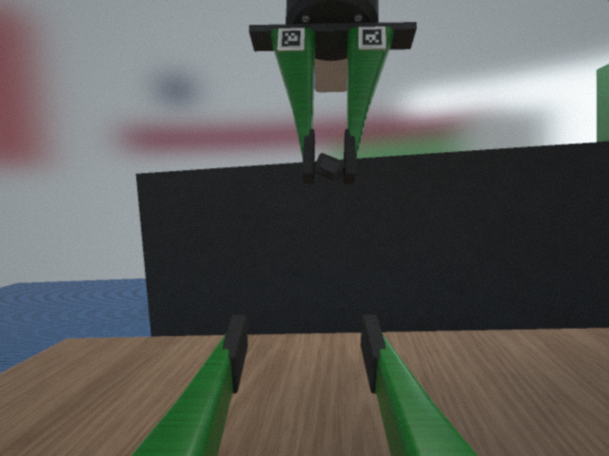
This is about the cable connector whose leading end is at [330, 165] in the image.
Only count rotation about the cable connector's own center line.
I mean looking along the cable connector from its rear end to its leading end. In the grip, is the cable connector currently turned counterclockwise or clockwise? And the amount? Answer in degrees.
21 deg counterclockwise

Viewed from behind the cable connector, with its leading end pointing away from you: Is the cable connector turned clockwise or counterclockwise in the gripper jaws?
Counterclockwise
